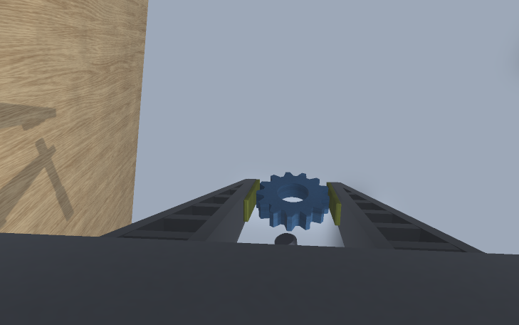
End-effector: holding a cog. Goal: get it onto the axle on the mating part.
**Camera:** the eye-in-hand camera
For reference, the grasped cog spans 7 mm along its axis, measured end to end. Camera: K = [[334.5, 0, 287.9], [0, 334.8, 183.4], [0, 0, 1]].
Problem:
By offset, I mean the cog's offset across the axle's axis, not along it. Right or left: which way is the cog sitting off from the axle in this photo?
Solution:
right
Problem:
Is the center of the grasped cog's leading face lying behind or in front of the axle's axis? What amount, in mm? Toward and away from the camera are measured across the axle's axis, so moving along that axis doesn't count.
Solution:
Behind, 3 mm
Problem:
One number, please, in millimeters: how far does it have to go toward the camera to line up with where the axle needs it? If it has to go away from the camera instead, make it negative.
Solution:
+3 mm
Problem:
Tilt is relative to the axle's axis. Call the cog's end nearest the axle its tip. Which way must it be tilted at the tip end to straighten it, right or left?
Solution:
right
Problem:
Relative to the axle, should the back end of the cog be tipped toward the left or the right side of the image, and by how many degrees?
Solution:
Toward the left side, 7 degrees
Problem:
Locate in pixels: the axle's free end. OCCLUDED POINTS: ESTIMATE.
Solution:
[285, 238]
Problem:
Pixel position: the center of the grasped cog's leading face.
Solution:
[292, 206]
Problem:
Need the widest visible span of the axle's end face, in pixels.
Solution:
17 px
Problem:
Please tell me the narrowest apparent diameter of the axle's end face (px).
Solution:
12 px
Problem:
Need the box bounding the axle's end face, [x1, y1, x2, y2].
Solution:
[276, 233, 293, 245]
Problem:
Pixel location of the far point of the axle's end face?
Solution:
[284, 233]
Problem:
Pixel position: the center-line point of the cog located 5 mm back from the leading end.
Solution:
[292, 197]
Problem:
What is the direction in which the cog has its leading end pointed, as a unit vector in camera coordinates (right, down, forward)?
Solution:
[-0.02, 0.82, 0.57]
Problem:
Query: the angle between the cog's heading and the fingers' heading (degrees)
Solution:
67 degrees
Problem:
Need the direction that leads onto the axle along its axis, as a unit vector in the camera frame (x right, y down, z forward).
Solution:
[0.11, 0.82, 0.56]
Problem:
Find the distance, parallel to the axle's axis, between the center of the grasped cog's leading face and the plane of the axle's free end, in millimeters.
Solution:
15 mm
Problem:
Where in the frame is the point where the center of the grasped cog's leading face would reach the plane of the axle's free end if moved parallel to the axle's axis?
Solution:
[295, 232]
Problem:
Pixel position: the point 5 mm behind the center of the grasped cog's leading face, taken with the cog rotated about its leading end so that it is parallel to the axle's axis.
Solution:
[291, 197]
